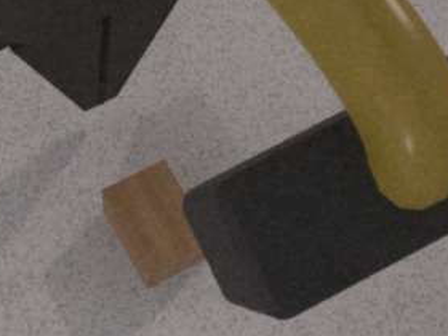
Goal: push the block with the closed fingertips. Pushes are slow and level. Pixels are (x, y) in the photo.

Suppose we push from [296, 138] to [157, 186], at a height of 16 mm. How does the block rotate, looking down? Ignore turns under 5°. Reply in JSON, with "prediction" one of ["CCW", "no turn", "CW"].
{"prediction": "CCW"}
